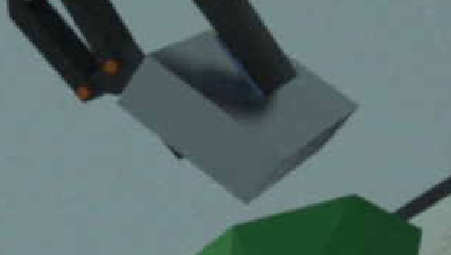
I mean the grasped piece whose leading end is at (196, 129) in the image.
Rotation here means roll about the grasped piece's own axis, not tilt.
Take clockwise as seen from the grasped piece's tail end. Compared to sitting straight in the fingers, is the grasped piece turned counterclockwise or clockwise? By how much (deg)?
16 deg clockwise
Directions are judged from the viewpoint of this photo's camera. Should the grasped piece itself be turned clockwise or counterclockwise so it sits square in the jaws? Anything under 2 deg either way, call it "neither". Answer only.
clockwise
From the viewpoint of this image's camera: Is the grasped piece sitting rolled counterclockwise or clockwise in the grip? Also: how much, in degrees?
16 deg counterclockwise
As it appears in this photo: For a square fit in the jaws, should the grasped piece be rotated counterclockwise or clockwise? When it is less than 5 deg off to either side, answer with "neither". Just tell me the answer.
clockwise
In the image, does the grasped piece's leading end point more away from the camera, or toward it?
toward
